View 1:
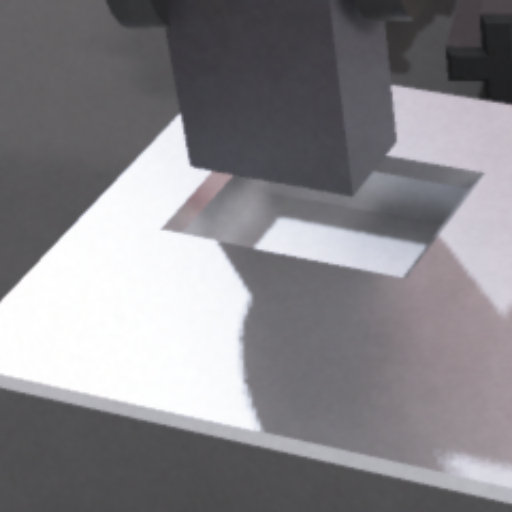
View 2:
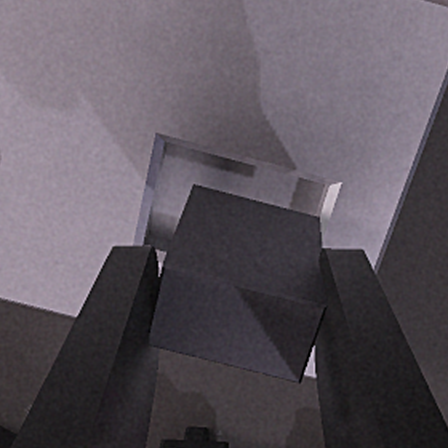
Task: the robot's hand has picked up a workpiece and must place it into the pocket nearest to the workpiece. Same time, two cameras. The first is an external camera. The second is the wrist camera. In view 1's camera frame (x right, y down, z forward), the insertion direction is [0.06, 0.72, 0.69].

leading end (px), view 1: (294, 157)
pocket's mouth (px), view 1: (323, 201)
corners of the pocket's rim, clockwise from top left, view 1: (253, 139), (468, 177), (399, 268), (177, 224)
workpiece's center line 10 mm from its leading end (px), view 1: (281, 64)
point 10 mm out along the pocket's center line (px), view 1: (312, 111)
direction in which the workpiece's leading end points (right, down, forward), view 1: [0.06, 0.72, 0.69]
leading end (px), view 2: (247, 233)
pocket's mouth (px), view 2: (232, 219)
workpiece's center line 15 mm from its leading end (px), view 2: (240, 279)
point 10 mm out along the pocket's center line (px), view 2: (226, 246)
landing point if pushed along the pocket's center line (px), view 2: (249, 220)
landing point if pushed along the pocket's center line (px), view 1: (299, 199)
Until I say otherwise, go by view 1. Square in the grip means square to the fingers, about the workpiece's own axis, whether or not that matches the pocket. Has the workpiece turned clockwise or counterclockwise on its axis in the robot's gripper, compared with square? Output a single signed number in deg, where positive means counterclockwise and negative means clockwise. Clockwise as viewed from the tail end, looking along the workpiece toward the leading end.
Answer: -13
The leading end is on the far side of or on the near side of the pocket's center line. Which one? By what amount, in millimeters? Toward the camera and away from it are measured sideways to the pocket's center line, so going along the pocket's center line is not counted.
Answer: 1 mm to the far side
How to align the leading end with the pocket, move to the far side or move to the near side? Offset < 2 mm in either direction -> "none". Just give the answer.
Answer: none
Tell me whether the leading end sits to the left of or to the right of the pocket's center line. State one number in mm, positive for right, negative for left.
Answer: -2
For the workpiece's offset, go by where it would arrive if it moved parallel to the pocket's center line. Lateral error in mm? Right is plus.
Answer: -2 mm
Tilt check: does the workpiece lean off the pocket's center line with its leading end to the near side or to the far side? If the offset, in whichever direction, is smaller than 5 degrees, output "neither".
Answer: neither
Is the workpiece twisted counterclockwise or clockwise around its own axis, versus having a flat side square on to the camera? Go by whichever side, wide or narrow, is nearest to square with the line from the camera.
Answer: clockwise
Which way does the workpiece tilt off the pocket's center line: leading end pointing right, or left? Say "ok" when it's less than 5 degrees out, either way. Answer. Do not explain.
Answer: ok
